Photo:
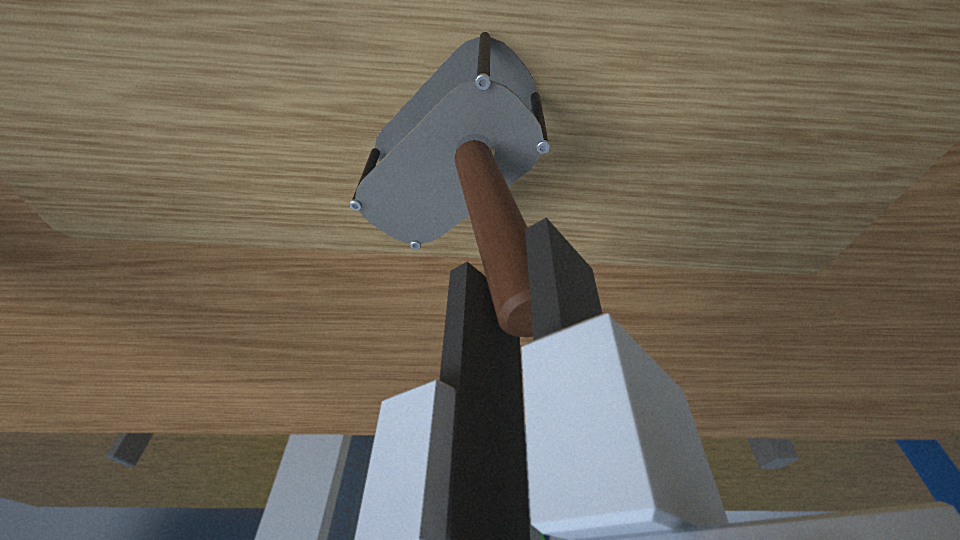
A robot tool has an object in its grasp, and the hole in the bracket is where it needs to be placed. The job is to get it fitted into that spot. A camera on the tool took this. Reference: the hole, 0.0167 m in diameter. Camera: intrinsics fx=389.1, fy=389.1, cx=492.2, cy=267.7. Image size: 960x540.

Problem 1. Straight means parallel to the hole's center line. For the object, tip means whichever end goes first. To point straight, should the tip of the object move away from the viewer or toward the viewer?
toward
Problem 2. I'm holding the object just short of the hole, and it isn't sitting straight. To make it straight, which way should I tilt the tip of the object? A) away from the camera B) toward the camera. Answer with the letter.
B
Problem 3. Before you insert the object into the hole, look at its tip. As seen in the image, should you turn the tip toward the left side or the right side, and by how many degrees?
The right side, 10 degrees
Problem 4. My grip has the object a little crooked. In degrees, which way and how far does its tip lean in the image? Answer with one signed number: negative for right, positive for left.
10°
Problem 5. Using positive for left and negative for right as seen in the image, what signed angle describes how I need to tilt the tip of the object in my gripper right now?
-10°
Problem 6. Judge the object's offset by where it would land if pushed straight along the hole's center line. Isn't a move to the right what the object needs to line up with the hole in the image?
Yes
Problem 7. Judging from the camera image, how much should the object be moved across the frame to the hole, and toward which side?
0.9 mm toward the right
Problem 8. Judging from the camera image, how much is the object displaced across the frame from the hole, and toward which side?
0.9 mm toward the left
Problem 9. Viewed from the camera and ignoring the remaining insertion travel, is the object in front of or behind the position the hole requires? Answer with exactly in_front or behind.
behind
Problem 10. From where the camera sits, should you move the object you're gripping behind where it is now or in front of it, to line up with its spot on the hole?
In front
